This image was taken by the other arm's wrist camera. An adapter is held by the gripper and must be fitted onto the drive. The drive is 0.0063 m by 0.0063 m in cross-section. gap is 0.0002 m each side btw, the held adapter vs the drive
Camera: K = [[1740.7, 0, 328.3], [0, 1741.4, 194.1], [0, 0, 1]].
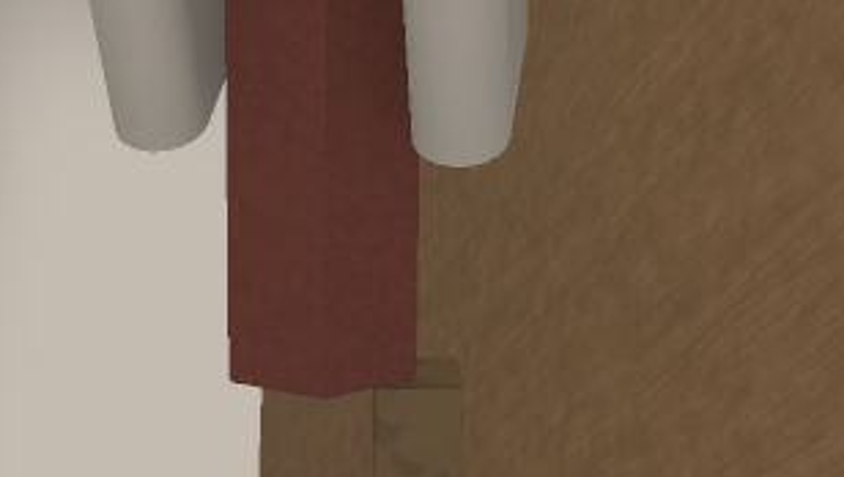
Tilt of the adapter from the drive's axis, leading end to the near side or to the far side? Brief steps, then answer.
If it were straight, the adapter would be seen about 69° from end-on
It's seen about 71° from end-on
Its back end leans 71 - 69 = 2° to the far side, so its leading end points to the near side
Final answer: Near side
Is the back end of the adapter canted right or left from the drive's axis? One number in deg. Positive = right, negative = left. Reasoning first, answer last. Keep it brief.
Leading end at (320, 364)
20 mm back along its center line: (320, 83)
If it were straight, that would be at (319, 85)
The difference has a component of 0.7 px right
At about 14.84 px/mm, that's 0.7 / 14.84 = 0.0 mm
Its back end leans asin(0.0 / 20) = 0° that way
Final answer: 0
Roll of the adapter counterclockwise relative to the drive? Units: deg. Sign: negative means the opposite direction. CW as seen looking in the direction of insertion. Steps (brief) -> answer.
Across its leading end, its midline runs from (228, 366) to (410, 363)
Matched to the drive, that would run from (228, 364) to (411, 365)
So it's rolled about 3° counterclockwise
Final answer: 3
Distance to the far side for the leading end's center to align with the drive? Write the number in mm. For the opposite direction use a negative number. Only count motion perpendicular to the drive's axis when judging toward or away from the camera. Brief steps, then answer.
Leading end at (320, 364), drive at (417, 372)
Gap along the axis ≈ 2.4 mm
Pushed straight on, it lands at (320, 396)
Its miss has a component of 24.7 px to the near side
Scale that way ≈ 5.26 px/mm
Offset = 24.7 / 5.26 = 4.7 mm
Final answer: 4.7
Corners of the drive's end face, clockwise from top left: (372, 357), (457, 357), (463, 389), (374, 389)
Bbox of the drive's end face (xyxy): [372, 357, 463, 389]
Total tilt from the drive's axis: 3°
